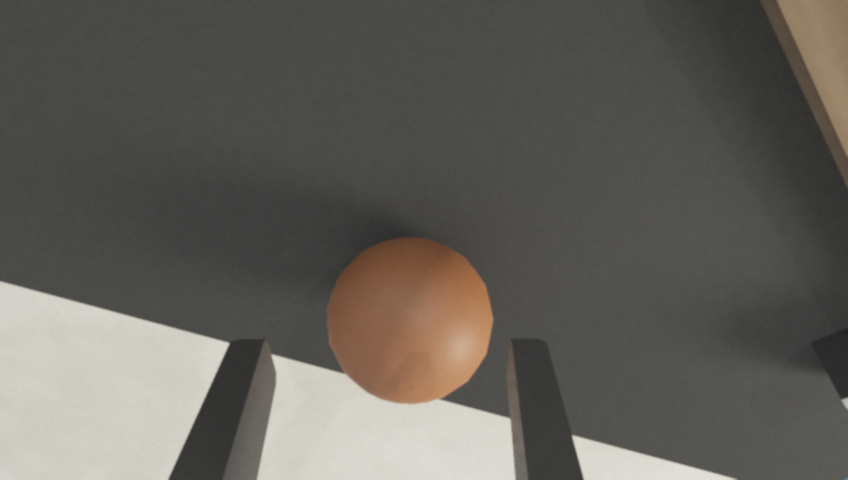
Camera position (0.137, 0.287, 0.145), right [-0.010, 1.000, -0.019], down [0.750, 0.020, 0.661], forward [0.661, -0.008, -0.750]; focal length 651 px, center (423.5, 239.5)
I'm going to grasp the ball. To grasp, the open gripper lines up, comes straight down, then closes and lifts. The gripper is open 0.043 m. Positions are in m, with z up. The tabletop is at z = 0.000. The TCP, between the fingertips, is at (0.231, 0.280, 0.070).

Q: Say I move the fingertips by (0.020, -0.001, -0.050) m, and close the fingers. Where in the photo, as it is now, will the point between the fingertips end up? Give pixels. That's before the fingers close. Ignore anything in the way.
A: (399, 253)

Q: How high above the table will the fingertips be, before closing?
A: 0.020 m

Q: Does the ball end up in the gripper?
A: No.
